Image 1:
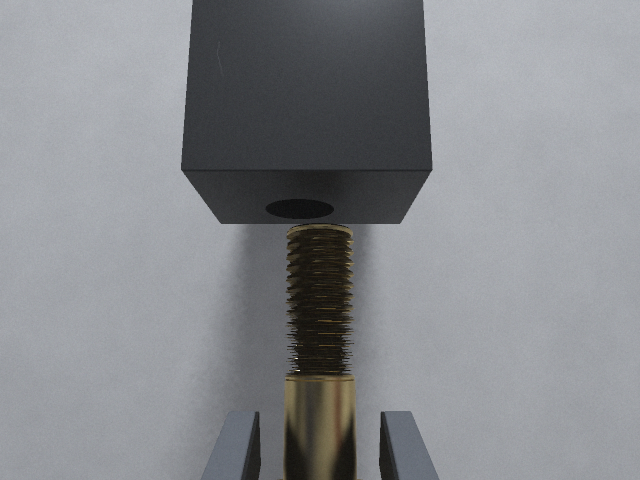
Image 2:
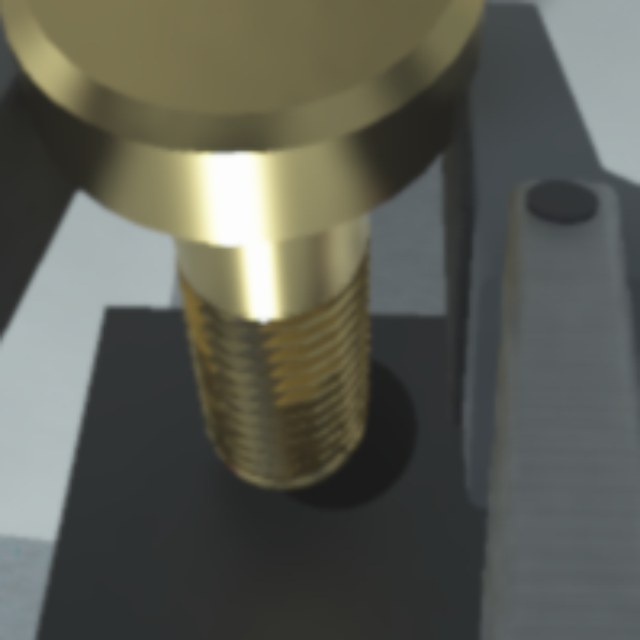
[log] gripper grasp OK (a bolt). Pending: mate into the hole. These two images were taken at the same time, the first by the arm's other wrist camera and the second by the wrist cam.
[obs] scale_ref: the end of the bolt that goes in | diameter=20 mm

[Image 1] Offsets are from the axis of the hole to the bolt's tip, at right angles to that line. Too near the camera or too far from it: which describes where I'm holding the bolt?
Too near the camera.
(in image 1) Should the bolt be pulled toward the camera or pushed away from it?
pushed
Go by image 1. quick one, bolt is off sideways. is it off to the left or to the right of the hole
to the right
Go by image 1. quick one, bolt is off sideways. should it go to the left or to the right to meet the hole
to the left
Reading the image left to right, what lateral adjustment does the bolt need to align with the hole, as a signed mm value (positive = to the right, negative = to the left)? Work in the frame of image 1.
-6.0 mm
